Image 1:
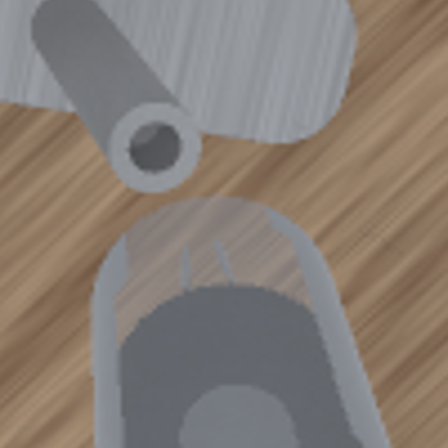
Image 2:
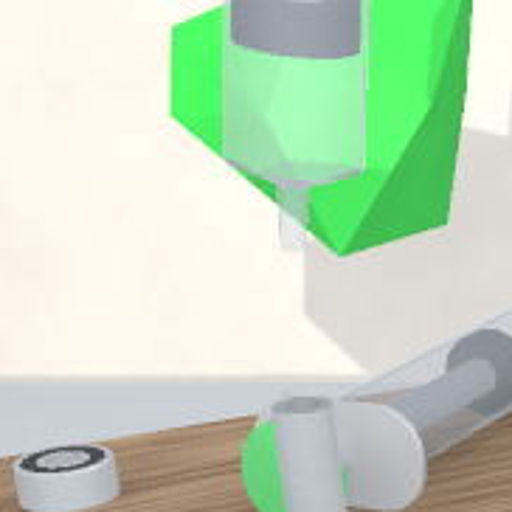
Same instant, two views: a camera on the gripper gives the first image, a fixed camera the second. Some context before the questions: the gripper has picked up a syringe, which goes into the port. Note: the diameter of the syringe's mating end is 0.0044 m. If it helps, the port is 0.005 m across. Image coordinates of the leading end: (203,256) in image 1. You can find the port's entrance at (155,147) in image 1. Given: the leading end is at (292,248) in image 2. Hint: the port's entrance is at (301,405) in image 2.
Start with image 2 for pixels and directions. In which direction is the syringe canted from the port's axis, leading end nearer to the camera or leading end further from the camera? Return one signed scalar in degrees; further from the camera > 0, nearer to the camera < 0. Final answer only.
4
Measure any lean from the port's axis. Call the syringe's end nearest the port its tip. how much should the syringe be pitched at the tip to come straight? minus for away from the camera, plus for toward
+4°
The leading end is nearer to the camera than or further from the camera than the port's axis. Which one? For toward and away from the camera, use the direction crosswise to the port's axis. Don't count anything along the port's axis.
further
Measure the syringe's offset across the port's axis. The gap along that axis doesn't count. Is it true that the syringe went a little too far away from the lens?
Yes
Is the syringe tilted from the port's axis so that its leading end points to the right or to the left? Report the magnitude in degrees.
left, 9°
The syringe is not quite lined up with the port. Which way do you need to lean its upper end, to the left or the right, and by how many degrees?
To the left, 9°
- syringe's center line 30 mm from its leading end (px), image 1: (232,415)
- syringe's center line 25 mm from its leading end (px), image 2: (295,62)
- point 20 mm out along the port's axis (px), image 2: (281,264)
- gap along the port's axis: 0.0215 m
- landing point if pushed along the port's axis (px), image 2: (313,399)
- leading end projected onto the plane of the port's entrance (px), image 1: (149,176)
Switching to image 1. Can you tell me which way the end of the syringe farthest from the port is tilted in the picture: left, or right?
Left
